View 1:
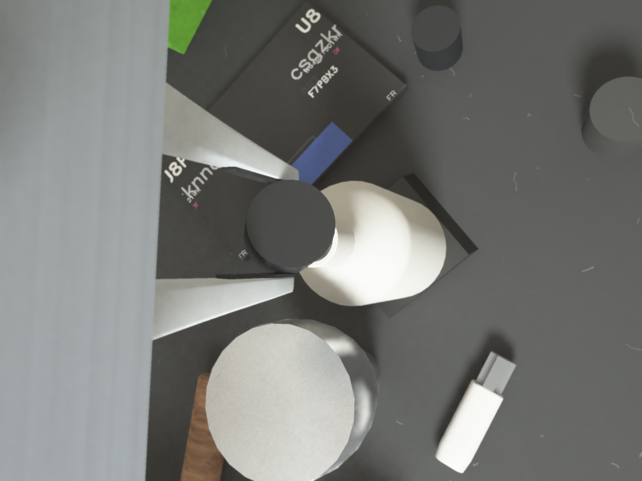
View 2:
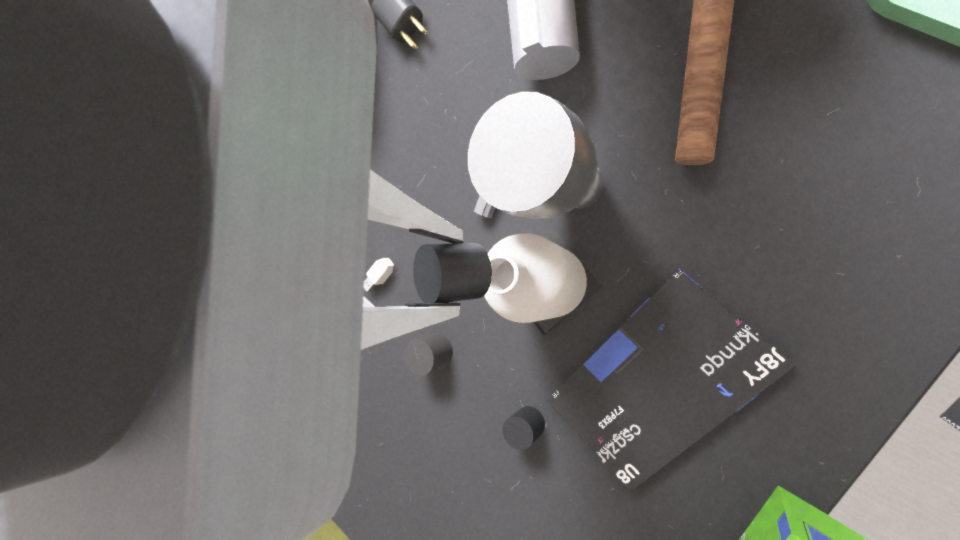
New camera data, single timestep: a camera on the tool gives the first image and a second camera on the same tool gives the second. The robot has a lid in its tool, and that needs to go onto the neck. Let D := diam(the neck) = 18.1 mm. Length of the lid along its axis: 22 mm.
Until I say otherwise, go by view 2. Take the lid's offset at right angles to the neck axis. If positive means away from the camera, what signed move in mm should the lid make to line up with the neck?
-1.3 mm

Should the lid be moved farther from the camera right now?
No

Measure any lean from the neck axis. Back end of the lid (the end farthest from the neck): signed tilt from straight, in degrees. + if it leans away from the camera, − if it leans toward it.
31°

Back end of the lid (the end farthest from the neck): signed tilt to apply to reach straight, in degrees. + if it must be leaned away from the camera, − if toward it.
-31°

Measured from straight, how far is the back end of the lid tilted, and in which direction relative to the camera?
31°, away from the camera

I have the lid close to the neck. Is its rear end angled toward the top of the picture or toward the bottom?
Bottom

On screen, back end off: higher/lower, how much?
Lower, 11°
